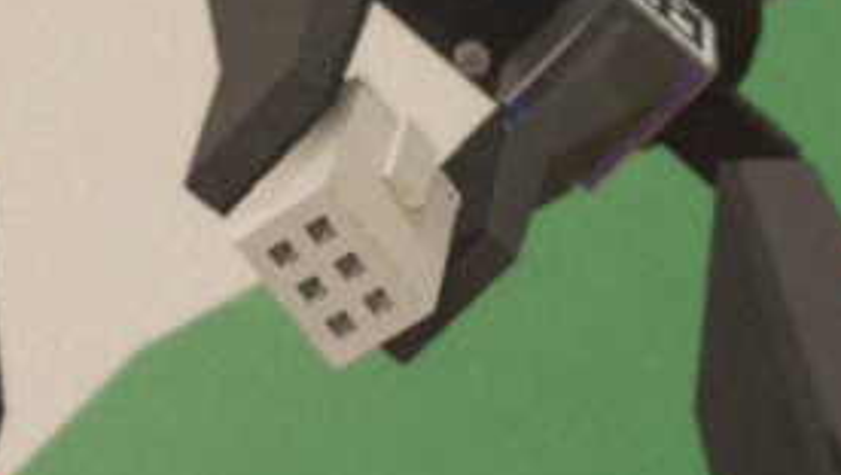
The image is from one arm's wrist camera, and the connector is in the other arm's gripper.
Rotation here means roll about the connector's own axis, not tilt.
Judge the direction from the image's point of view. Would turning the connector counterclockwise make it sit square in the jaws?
yes
